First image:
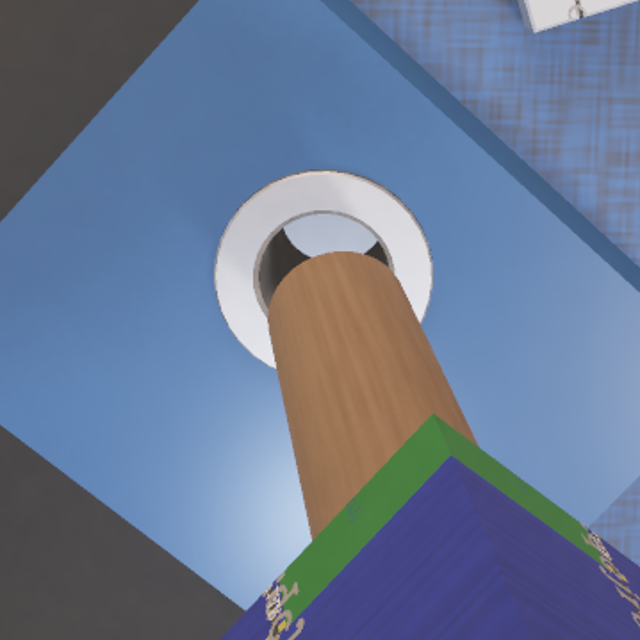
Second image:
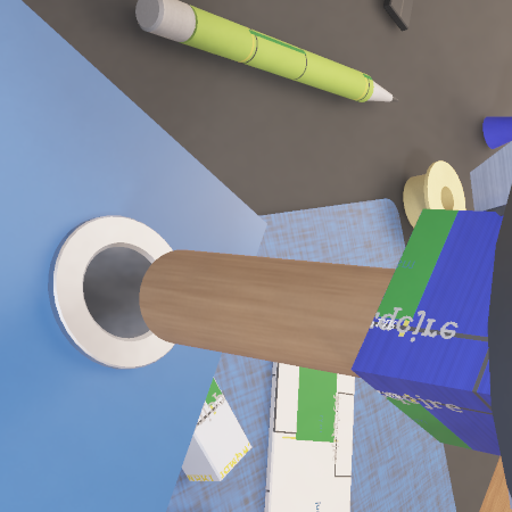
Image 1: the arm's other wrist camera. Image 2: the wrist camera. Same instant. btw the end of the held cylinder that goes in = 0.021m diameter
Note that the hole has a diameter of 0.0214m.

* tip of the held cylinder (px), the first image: (338, 316)
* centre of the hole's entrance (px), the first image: (324, 278)
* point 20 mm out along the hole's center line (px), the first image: (318, 318)
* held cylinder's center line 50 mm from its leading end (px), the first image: (402, 505)
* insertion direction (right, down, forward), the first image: [-0.09, -0.22, 0.97]
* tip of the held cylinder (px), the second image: (182, 296)
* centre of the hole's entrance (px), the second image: (128, 292)
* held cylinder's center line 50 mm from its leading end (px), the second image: (355, 320)
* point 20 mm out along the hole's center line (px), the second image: (190, 282)
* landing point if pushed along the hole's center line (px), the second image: (128, 304)
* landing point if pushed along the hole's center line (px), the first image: (341, 282)

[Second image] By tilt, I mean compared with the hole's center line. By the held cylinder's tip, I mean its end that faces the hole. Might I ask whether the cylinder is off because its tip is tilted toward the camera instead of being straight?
No
